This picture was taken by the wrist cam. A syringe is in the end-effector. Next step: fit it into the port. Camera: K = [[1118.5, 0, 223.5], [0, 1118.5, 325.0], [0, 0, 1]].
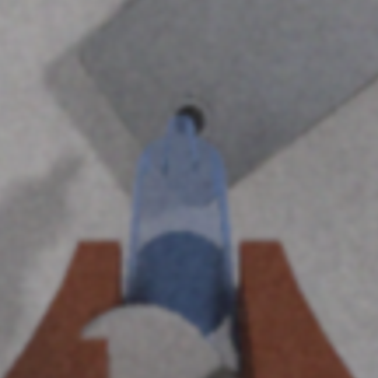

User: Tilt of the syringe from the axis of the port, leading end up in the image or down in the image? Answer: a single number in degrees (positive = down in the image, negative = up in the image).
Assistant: -17
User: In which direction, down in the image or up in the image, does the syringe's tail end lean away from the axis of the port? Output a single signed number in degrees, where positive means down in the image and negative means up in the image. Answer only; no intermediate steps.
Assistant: 17
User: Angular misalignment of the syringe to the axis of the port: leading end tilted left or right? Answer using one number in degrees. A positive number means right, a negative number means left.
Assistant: -11
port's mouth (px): [189, 120]
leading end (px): [180, 127]
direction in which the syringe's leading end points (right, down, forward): [-0.03, -0.50, 0.87]
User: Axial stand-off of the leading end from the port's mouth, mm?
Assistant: Can't tell exactly from nearly end-on: roughly 16 to 37 mm. A look from the side would help.
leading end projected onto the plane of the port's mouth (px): [211, 118]
